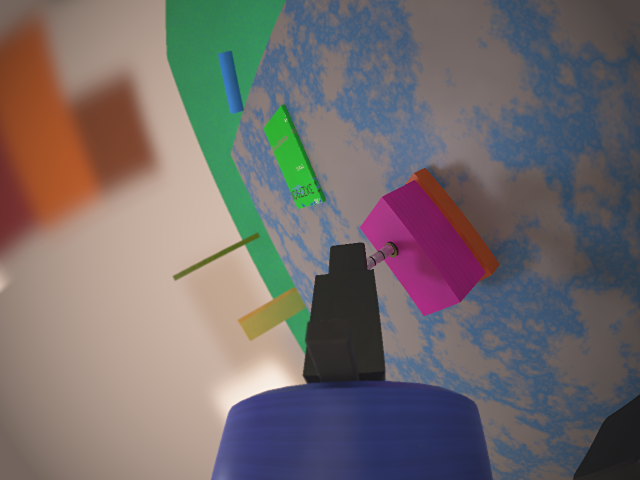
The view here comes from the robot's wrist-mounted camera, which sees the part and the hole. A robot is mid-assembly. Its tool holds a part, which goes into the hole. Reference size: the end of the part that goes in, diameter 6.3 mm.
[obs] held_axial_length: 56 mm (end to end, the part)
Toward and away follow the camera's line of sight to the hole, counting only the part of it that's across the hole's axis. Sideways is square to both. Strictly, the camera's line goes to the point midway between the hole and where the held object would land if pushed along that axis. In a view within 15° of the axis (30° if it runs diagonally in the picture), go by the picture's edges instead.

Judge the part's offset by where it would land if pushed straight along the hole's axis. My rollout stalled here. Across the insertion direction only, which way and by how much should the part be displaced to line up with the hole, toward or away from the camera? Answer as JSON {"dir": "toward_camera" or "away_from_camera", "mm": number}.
{"dir": "away_from_camera", "mm": 3.0}
